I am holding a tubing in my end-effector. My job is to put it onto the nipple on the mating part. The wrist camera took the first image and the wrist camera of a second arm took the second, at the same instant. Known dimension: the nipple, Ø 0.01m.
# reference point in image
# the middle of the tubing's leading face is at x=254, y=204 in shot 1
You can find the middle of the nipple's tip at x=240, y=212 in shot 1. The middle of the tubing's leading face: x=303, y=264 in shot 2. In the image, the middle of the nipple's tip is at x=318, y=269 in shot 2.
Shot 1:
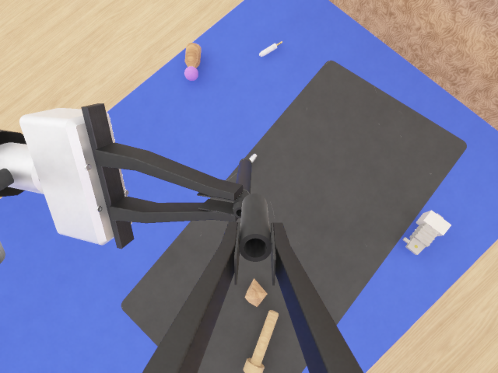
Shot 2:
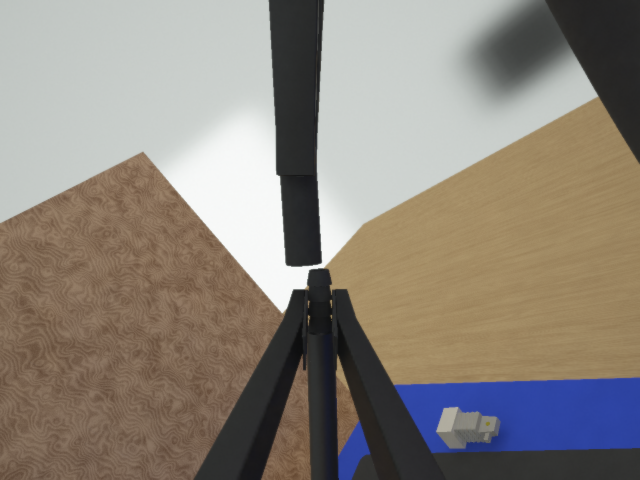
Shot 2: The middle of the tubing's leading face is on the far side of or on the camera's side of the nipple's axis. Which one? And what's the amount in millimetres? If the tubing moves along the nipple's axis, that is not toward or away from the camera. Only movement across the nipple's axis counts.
Far side, 9.0 mm
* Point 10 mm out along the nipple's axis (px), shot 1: x=239, y=221
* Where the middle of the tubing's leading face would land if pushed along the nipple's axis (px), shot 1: x=254, y=203
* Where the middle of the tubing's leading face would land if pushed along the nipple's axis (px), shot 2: x=304, y=266
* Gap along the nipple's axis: 1.0 mm
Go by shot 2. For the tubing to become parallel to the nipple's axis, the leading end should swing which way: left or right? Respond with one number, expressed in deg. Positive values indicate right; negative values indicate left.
-2
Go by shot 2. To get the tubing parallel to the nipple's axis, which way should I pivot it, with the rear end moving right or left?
Right
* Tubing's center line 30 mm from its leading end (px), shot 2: x=299, y=189
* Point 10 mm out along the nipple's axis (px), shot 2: x=318, y=243
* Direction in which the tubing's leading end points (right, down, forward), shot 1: [0.01, -0.37, 0.93]
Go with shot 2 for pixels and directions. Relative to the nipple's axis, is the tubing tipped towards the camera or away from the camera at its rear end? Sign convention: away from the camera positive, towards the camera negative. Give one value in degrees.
1
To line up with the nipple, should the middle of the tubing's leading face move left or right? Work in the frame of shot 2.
Right
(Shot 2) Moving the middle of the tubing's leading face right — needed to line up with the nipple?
Yes
